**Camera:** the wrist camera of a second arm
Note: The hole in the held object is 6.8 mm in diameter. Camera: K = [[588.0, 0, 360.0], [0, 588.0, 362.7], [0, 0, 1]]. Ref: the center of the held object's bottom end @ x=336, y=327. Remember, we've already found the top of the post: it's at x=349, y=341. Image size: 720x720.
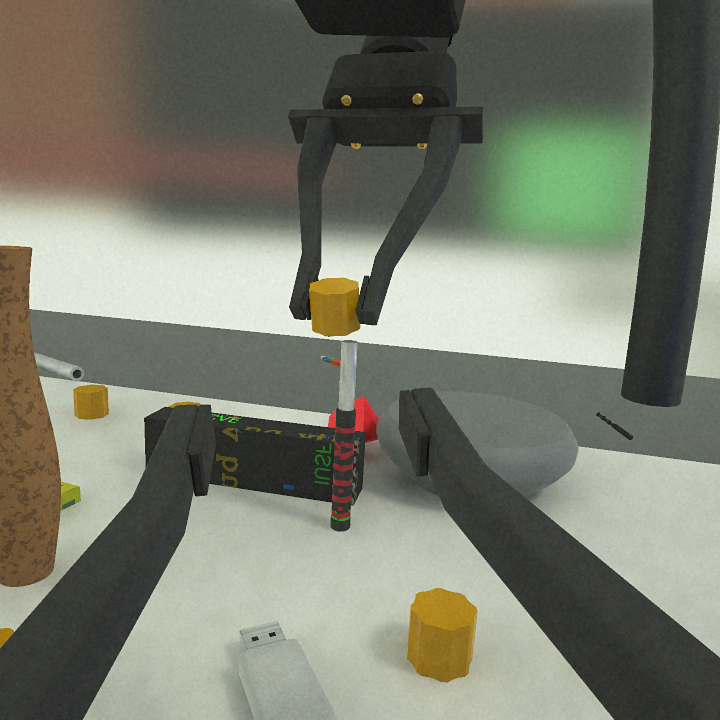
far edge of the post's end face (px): x=349, y=340
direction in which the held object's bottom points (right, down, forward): [0.03, 0.89, 0.45]
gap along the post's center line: 5.3 mm
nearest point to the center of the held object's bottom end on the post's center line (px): x=350, y=328
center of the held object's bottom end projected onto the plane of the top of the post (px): x=335, y=340
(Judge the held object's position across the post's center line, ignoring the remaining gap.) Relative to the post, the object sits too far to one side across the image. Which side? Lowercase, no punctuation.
left
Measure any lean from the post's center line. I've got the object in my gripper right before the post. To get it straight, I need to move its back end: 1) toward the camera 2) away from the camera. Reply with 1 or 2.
2
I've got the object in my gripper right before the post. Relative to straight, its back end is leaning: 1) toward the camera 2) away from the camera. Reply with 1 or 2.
1
